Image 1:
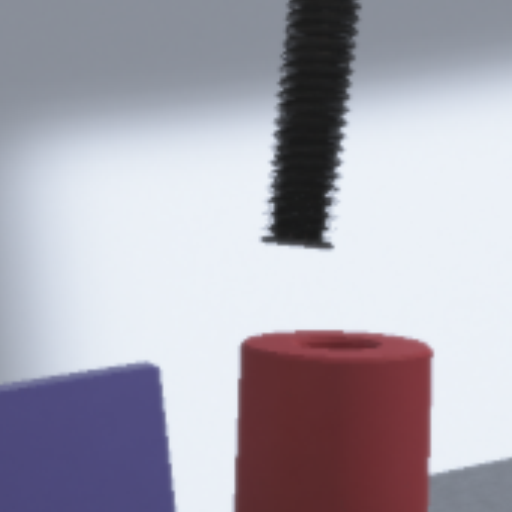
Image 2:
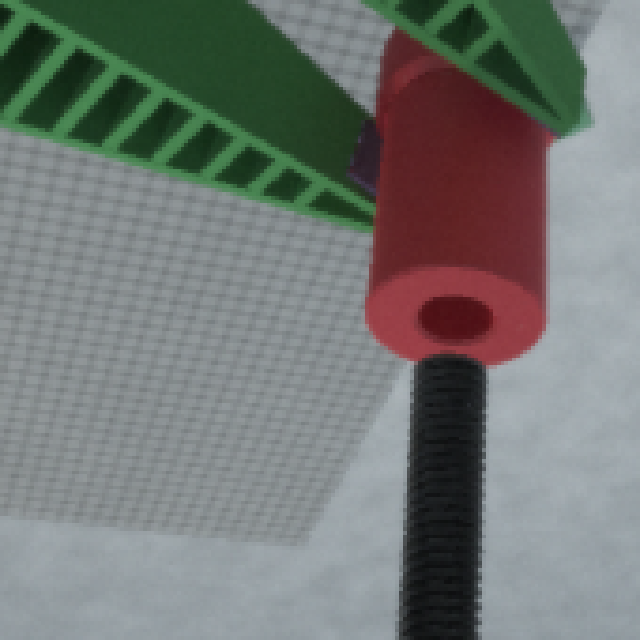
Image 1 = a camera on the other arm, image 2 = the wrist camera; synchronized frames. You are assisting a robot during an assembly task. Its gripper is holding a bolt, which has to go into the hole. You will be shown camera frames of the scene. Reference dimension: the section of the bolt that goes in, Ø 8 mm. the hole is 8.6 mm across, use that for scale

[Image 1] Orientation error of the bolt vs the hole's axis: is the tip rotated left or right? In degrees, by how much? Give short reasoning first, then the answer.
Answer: Tip at (296, 246)
20 mm back along its center line: (318, 55)
If it were straight, that would be at (303, 51)
The difference has a component of 14.5 px right
At about 9.6 px/mm, that's 14.5 / 9.6 = 1.5 mm
Its back end leans asin(1.5 / 20) = 4° that way, so its tip points left
Final answer: 4° left

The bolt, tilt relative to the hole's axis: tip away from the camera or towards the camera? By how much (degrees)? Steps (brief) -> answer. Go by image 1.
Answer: If it were straight, the bolt would be seen about 87° from end-on
It's seen about 91° from end-on
Its back end leans 91 - 87 = 4° away from the camera, so its tip points towards the camera
Final answer: 4° towards

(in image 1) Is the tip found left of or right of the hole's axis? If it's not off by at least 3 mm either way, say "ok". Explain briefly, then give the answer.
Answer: Tip at (296, 246), hole at (336, 342)
Gap along the axis ≈ 10.1 mm
Pushed straight in, it lands at (293, 346)
Its miss has a component of 43.7 px left
Scale that way ≈ 9.62 px/mm
Offset = 43.7 / 9.62 = 4.5 mm
Final answer: Left

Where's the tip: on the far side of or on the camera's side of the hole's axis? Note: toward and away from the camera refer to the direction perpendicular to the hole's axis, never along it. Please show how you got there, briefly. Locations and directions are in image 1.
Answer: Image 1: tip at (296, 246), hole at (336, 342)
Image 2: tip at (450, 369), hole at (455, 321)
Let g be the gap along the axis, d the offset away from image 1's camera, and s the offset to the right in image 1
s ≈ -4.5 mm
In image 1 it looks 9.5 mm out along the axis: 0.99 g + 0.14 d = 9.5
In image 2 it looks -0.3 mm across the axis (right is positive): 0.81 d - 0.58 s = -0.3
Solving: g = 10.1 mm, d = -3.6 mm
Final answer: Camera's side
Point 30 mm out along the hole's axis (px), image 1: (346, 58)
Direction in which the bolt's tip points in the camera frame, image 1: [-0.11, 0.99, -0.12]
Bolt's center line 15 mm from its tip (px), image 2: (444, 507)
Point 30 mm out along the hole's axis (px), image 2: (441, 573)
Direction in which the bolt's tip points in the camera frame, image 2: [0.02, -0.83, 0.56]
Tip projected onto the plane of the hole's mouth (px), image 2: (455, 290)
